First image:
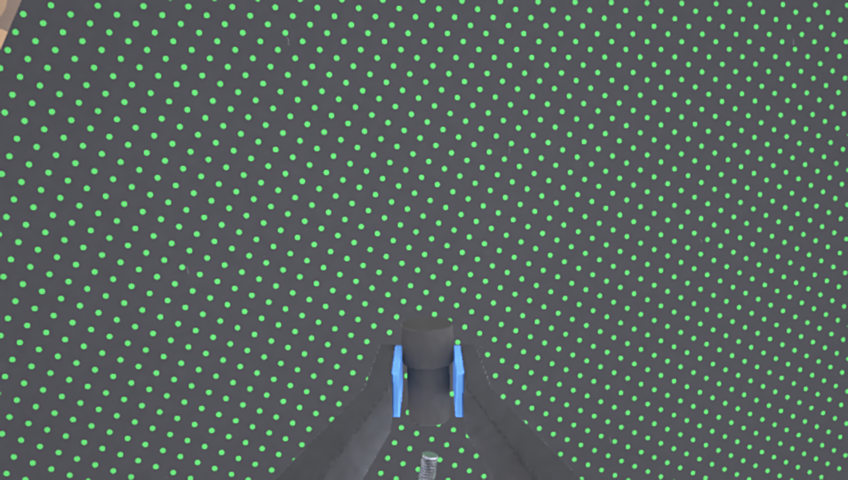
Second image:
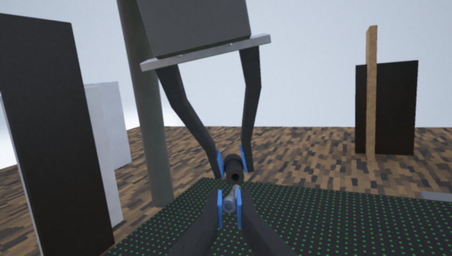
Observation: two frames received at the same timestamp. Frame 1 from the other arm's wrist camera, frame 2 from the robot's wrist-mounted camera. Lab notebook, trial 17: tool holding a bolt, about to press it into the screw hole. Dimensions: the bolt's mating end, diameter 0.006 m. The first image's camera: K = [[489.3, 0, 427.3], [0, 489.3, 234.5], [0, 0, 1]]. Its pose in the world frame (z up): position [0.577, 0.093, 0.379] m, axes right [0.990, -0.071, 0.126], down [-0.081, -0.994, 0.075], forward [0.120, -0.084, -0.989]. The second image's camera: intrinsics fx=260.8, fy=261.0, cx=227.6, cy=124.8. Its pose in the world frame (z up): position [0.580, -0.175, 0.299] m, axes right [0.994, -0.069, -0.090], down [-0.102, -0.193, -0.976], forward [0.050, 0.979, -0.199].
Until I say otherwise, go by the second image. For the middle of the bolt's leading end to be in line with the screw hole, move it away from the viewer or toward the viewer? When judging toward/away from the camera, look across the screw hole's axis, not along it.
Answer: toward
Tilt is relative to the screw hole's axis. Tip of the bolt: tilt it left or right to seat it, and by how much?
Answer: Left by 11.4°
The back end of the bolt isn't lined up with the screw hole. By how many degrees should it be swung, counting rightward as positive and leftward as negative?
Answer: +11.4°
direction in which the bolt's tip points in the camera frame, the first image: [0.16, -0.99, 0.05]
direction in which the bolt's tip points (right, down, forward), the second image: [0.18, -0.11, 0.98]
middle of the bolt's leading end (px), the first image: (430, 454)
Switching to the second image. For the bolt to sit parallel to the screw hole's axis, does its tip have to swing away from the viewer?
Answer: no
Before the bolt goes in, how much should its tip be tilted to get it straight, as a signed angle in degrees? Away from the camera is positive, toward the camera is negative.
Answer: -7.9°
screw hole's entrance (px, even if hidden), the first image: (429, 416)
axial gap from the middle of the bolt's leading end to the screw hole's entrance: 14.9 mm
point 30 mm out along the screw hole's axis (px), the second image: (237, 195)
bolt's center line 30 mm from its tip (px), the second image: (229, 205)
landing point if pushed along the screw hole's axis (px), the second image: (235, 179)
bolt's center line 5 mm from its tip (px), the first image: (427, 469)
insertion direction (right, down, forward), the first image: [-0.03, -0.99, -0.10]
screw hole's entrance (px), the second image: (235, 177)
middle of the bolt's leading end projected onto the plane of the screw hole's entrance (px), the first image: (429, 413)
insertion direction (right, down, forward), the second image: [-0.03, -0.22, 0.98]
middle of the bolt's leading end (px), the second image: (236, 188)
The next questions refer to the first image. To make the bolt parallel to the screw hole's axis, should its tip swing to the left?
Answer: yes
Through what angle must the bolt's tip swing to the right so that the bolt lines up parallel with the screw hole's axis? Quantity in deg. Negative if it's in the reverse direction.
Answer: -10.8
